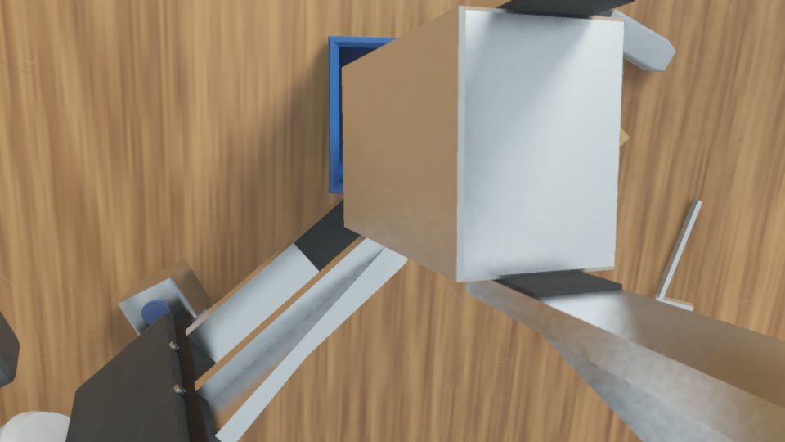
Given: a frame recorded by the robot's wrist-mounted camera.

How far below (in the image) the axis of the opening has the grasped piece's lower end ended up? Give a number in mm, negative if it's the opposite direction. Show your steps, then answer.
Tip at [395, 148], opening at [387, 118]
Gap along the axis ≈ 31.0 mm
Pushed straight in, it lands at [387, 135]
Its miss has a component of 16.9 px down in the image
Scale that way ≈ 2.87 px/mm
Offset = 16.9 / 2.87 = 5.9 mm
Answer: 5.9

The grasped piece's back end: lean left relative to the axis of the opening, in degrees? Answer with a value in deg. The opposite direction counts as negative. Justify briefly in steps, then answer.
Tip at [395, 148]
50 mm back along its center line: [467, 147]
If it were straight, that would be at [413, 181]
The difference has a component of 54.9 px right
At about 4.44 px/mm, that's 54.9 / 4.44 = 12.4 mm
Its back end leans asin(12.4 / 50) = 14° that way, so its tip points left
Answer: -14

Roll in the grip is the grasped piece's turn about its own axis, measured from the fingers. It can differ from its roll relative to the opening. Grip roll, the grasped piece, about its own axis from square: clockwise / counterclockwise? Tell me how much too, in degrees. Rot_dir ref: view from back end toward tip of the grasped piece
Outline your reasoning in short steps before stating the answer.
Across its tip, its midline runs from [394, 73] to [395, 220]
Square in the fingers, that would run from [394, 73] to [395, 220]
So it's rolled about 0°
Answer: 0°

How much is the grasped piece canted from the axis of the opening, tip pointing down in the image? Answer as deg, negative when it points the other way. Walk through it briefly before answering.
Tip at [395, 148]
50 mm back along its center line: [467, 147]
If it were straight, that would be at [413, 181]
The difference has a component of 31.0 px up in the image
At about 4.43 px/mm, that's 31.0 / 4.43 = 7.0 mm
Its back end leans asin(7.0 / 50) = 8° that way, so its tip points down in the image
Answer: 8

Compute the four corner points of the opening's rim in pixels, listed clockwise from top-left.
[338, 46], [438, 49], [432, 185], [338, 184]

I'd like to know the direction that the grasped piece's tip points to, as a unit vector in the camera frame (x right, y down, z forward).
[-0.32, -0.11, 0.94]

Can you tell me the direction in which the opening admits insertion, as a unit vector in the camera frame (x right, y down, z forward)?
[-0.08, -0.26, 0.96]
